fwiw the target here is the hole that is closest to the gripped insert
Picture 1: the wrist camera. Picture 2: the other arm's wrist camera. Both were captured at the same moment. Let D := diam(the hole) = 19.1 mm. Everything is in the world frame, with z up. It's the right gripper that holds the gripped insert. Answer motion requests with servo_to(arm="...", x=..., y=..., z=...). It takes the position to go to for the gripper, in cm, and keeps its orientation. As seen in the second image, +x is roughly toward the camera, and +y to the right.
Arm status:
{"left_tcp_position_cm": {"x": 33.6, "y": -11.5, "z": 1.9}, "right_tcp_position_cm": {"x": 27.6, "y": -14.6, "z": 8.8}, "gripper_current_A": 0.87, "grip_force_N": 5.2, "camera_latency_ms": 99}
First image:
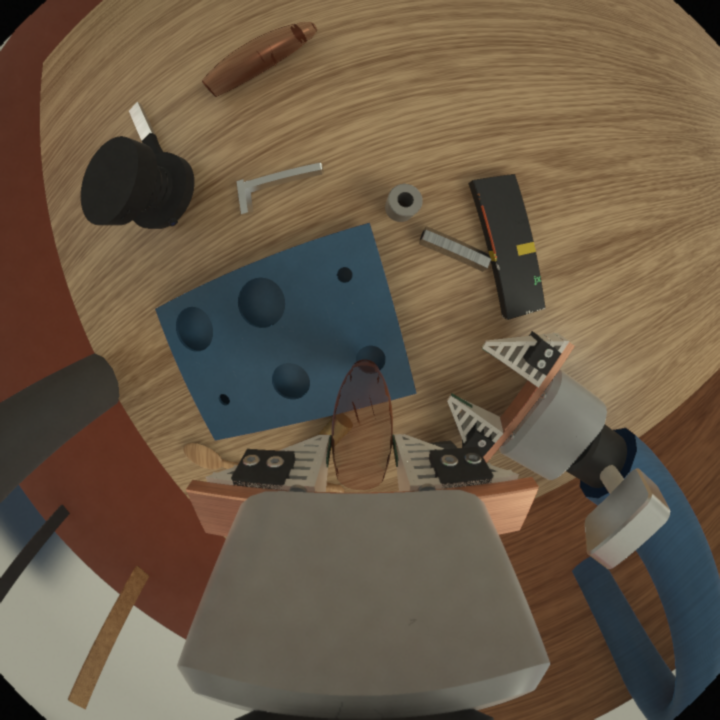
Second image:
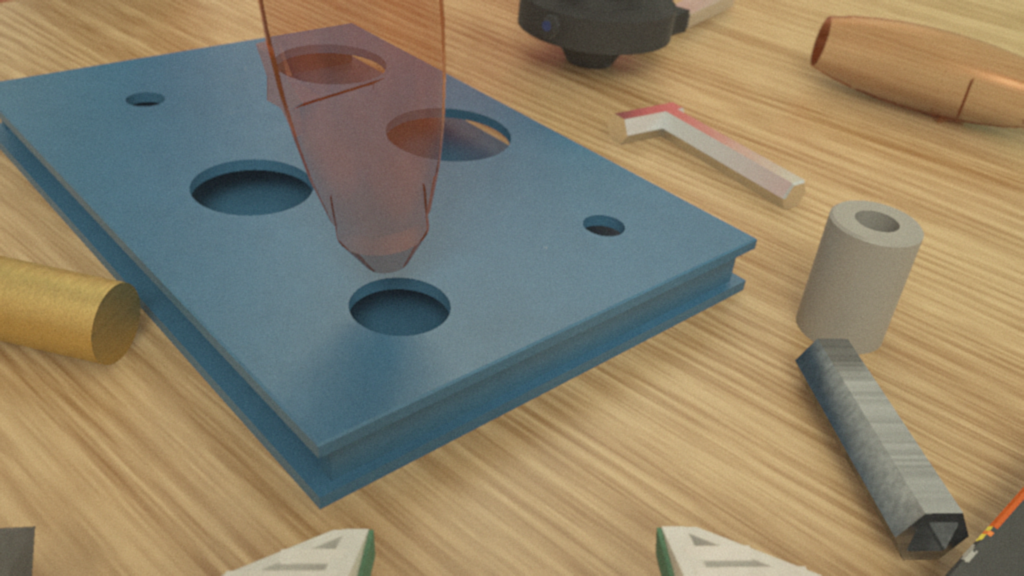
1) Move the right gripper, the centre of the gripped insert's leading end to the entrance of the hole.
servo_to(arm="right", x=27.9, y=-14.3, z=8.0)
